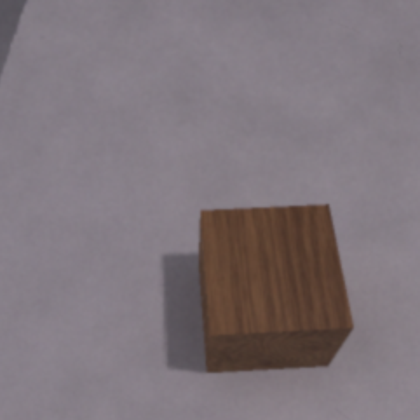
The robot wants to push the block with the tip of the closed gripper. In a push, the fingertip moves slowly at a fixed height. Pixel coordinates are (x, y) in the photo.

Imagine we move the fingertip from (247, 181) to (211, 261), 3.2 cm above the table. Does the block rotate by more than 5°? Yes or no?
Yes
